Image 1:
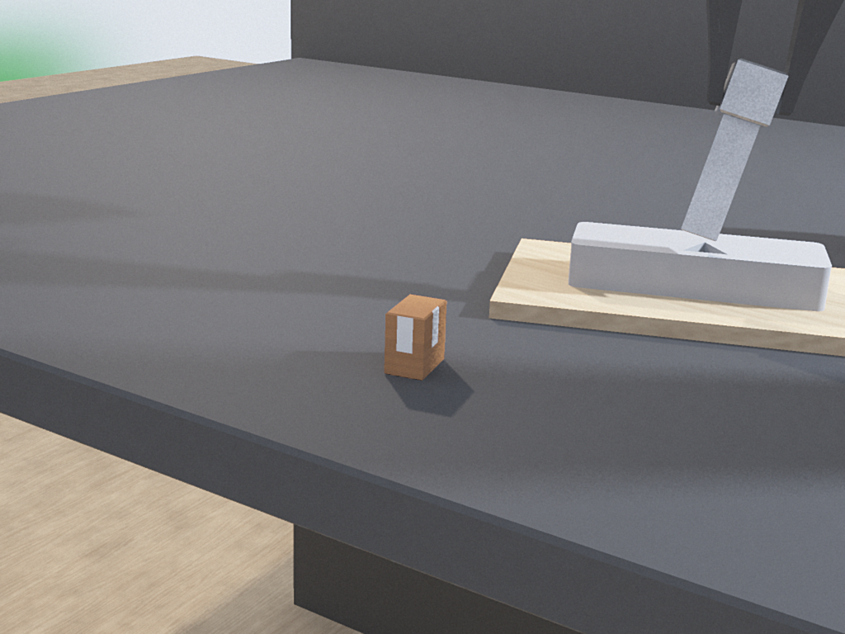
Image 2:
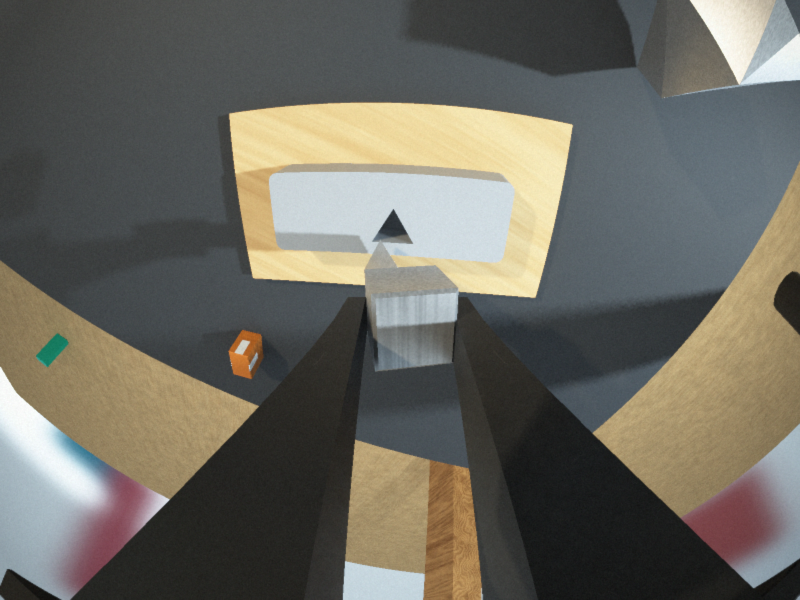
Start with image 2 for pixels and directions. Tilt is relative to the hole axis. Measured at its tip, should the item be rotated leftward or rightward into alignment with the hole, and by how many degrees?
Rightward, 11°
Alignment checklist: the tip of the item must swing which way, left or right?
right
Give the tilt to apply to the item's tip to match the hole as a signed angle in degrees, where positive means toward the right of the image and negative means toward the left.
+11°
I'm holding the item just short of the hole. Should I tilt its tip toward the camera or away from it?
Toward the camera.
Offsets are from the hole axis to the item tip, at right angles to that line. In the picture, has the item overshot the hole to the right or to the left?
It has overshot to the left.
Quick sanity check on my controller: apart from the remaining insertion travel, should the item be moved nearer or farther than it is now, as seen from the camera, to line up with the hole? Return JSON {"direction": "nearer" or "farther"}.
{"direction": "nearer"}
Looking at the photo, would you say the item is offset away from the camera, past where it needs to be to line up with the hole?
Yes
